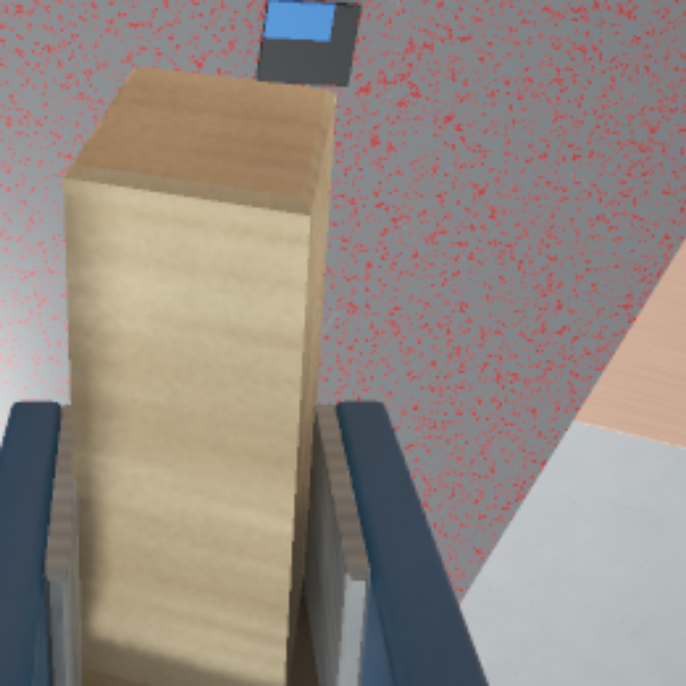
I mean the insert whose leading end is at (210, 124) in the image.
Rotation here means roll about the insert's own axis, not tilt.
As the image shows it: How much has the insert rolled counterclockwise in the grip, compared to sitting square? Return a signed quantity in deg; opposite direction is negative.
-15.1
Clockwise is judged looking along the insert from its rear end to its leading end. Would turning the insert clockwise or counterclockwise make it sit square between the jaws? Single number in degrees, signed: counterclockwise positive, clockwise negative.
-15.1
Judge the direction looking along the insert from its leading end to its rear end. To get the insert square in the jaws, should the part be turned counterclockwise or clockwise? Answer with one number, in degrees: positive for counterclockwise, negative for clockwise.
+15.1
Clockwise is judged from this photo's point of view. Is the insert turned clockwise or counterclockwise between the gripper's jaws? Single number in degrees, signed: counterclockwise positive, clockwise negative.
-15.1
